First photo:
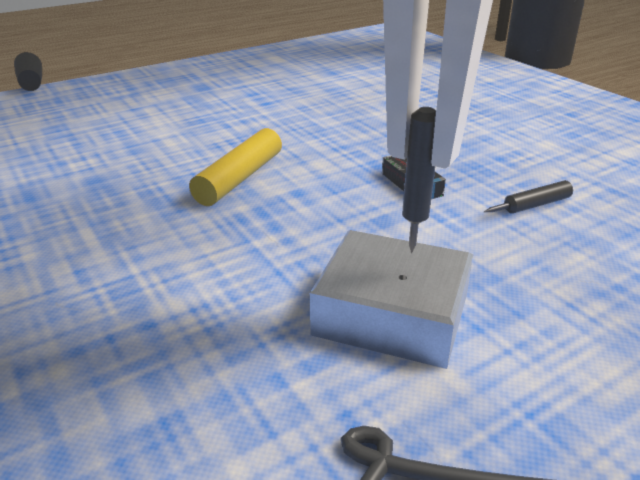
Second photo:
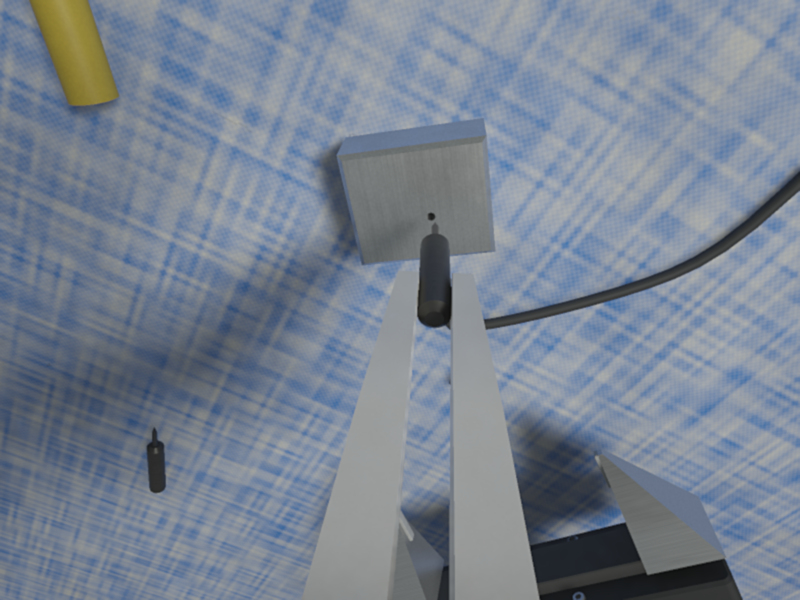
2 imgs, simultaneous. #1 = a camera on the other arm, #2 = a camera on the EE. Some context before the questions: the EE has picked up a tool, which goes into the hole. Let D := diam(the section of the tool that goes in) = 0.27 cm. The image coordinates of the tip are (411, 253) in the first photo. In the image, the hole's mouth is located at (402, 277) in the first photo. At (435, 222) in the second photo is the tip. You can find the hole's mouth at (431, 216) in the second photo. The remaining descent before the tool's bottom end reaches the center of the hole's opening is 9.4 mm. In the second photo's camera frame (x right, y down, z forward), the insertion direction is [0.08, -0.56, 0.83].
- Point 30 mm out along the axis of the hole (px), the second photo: (428, 259)
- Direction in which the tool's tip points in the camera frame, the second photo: [0.06, -0.58, 0.81]
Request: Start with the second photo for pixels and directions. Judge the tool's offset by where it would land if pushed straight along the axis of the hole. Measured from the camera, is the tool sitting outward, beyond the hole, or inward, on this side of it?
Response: Inward
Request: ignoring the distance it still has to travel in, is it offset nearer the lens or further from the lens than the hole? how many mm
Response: nearer the lens, 2.5 mm
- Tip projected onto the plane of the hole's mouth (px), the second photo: (435, 210)
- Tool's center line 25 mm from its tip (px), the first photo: (418, 190)
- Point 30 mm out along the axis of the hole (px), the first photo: (409, 203)
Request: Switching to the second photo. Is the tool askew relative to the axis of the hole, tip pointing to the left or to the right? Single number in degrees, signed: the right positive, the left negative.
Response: -1
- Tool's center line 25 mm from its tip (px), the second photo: (434, 262)
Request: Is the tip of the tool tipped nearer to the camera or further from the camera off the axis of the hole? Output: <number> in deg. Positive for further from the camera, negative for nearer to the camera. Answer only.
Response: -1
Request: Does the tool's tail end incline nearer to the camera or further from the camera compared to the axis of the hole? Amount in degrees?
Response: 1 degree further
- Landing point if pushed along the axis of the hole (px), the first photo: (409, 275)
